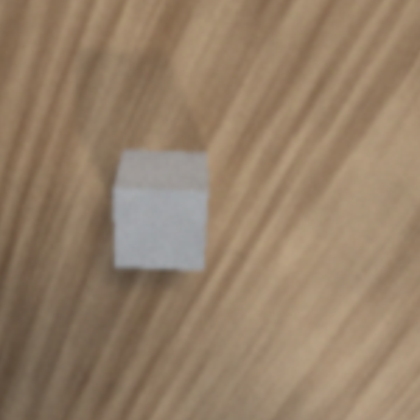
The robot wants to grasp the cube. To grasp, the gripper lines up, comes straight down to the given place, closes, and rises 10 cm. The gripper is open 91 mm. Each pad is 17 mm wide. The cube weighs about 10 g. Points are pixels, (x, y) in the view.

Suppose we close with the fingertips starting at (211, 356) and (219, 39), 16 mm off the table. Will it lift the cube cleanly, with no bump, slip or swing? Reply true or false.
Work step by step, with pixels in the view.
Way in: clear.
The fingers overlap it by 6 mm from their tips.
Width at the pads: 21 mm
Once gripped, the pads press on it head-on.
Weight: about 10 g
Center of mass: (162, 208), 9 mm horizontally from the middle of where it's gripped
The pads can hold that.
Answer: true
